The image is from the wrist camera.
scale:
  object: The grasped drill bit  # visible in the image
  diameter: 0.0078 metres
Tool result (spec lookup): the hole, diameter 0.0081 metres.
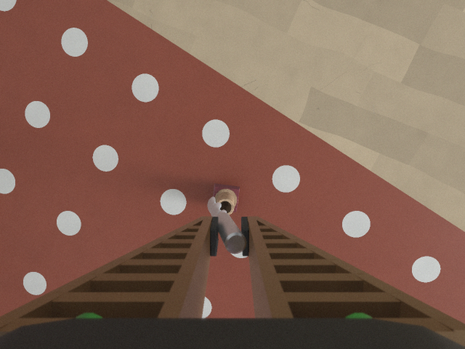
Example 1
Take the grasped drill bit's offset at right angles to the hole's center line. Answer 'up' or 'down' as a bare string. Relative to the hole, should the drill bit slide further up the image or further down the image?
down
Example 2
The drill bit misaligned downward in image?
No
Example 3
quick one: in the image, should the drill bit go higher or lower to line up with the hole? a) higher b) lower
b
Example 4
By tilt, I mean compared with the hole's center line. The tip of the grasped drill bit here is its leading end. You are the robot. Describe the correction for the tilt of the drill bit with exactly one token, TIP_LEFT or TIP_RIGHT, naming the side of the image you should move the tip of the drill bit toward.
TIP_RIGHT
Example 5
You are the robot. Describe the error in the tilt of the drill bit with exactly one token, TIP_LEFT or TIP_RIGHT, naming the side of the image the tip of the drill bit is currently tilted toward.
TIP_LEFT
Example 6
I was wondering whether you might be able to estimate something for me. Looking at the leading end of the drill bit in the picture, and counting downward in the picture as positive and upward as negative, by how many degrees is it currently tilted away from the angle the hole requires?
+2.7°
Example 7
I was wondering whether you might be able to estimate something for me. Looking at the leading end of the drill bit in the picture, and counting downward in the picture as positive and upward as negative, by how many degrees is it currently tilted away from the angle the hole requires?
+2.7°
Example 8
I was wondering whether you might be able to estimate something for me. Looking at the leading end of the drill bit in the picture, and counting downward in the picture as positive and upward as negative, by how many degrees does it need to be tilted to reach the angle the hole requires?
-2.7°
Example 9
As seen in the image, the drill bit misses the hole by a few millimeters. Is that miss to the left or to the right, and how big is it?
To the left, 7.4 mm
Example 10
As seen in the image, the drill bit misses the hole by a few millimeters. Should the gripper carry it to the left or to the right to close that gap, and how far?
To the right, 7.4 mm
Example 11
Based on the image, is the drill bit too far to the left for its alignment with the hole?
Yes
